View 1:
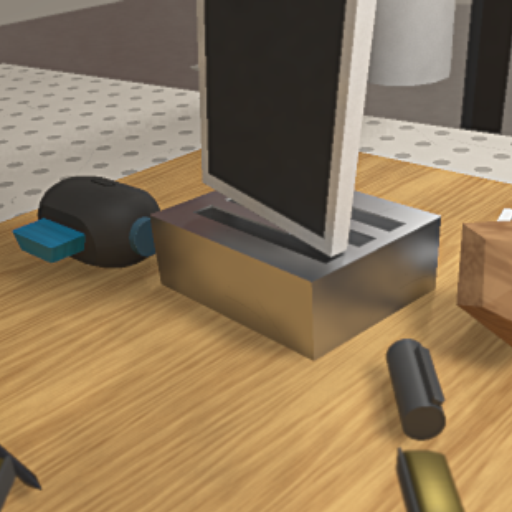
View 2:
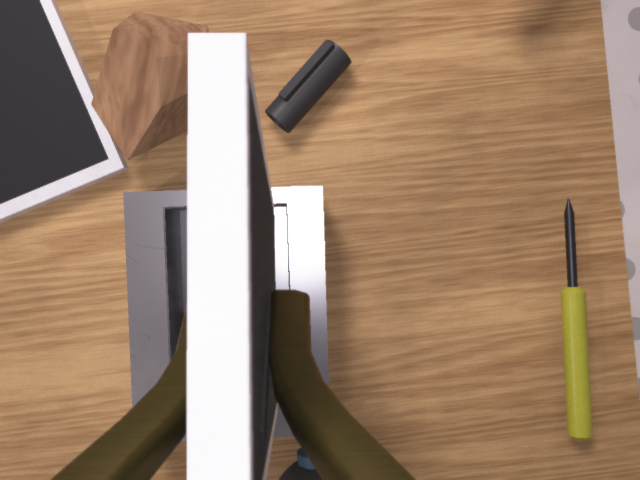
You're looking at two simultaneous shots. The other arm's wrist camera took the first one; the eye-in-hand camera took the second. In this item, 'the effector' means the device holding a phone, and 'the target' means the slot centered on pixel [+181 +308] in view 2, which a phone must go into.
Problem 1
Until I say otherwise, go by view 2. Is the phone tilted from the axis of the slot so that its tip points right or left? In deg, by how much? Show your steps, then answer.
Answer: Tip at (264, 307)
50 mm back along its center line: (255, 304)
If it were straight, that would be at (255, 334)
The difference has a component of 0.6 px right
At about 4.12 px/mm, that's 0.6 / 4.12 = 0.1 mm
Its back end leans asin(0.1 / 50) = 0° that way
=> 0°
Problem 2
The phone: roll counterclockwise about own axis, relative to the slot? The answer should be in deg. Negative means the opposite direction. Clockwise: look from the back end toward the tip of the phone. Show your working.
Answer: Across its tip, its midline runs from (263, 208) to (266, 411)
Matched to the slot, that would run from (261, 208) to (267, 411)
So it's rolled about 1° clockwise
=> -1
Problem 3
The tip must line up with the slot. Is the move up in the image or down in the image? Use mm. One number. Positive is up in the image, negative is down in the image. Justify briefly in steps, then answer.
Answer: Tip at (264, 307), slot at (181, 308)
Gap along the axis ≈ 4.9 mm
Pushed straight in, it lands at (265, 305)
Its miss has a component of 2.3 px up in the image
Scale that way ≈ 3.02 px/mm
Offset = 2.3 / 3.02 = 0.8 mm
=> -0.8
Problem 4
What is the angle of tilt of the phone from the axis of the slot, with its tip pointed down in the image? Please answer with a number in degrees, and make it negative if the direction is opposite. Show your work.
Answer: Tip at (264, 307)
50 mm back along its center line: (255, 304)
If it were straight, that would be at (255, 334)
The difference has a component of 30.1 px up in the image
At about 4.09 px/mm, that's 30.1 / 4.09 = 7.4 mm
Its back end leans asin(7.4 / 50) = 9° that way, so its tip points down in the image
=> +9
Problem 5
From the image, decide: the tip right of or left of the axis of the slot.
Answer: right
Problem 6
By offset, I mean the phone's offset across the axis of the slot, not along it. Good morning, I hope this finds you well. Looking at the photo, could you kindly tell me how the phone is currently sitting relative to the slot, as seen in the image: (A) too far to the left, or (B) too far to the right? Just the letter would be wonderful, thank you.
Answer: B
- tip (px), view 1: (270, 214)
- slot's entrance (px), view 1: (326, 204)
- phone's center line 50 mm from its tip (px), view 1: (275, 61)
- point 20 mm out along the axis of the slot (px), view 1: (325, 149)
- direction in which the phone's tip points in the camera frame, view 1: [-0.05, 0.74, 0.67]
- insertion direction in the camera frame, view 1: [0.05, 0.81, 0.59]
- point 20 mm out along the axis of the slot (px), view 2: (168, 317)
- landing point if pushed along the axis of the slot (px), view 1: (271, 228)
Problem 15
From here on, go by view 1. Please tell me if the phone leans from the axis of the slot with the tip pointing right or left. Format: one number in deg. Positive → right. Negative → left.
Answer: -6
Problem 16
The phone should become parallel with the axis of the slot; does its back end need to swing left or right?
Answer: left
